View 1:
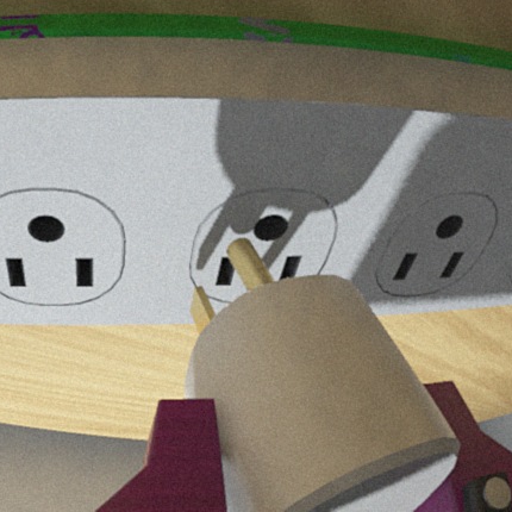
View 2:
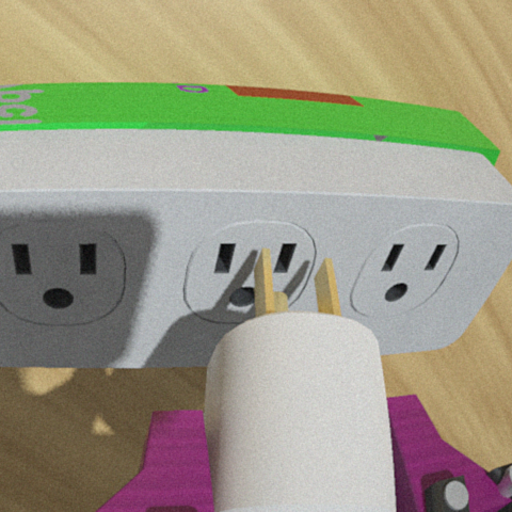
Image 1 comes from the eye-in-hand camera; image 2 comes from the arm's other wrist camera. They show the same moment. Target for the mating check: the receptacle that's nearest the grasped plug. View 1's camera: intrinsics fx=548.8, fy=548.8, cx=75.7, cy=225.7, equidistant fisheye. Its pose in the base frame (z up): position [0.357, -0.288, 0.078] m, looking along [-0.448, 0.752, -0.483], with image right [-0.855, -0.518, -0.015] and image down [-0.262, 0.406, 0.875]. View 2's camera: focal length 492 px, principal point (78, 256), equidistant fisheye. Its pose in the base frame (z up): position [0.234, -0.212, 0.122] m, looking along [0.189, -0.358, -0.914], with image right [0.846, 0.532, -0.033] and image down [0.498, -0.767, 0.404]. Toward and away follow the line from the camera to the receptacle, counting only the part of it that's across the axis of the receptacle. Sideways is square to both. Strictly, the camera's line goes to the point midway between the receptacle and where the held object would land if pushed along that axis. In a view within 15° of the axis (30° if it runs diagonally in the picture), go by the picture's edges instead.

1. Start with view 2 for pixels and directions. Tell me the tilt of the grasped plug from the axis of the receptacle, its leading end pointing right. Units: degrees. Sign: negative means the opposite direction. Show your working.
Leading end at (284, 279)
30 mm back along its center line: (292, 419)
If it were straight, that would be at (327, 410)
The difference has a component of 36.6 px left
At about 6.02 px/mm, that's 36.6 / 6.02 = 6.1 mm
Its back end leans asin(6.1 / 30) = 12° that way, so its leading end points right
Final answer: 12
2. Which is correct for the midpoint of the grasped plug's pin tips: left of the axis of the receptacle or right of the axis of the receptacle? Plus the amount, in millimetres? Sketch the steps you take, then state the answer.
Leading end at (284, 279), receptacle at (250, 277)
Gap along the axis ≈ 2.9 mm
Pushed straight in, it lands at (280, 269)
Its miss has a component of 31.8 px right
Scale that way ≈ 4.84 px/mm
Offset = 31.8 / 4.84 = 6.6 mm
Final answer: 6.6 mm right
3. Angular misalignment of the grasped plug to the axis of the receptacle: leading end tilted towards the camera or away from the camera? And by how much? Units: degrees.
1° towards
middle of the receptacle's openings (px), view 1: (264, 251)
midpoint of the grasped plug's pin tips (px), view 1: (232, 272)
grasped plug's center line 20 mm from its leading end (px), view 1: (275, 354)
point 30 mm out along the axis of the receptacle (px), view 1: (302, 394)
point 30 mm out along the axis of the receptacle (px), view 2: (285, 405)
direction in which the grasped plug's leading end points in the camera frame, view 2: [0.19, -0.74, 0.64]
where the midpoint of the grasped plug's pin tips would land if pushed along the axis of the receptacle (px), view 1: (229, 260)
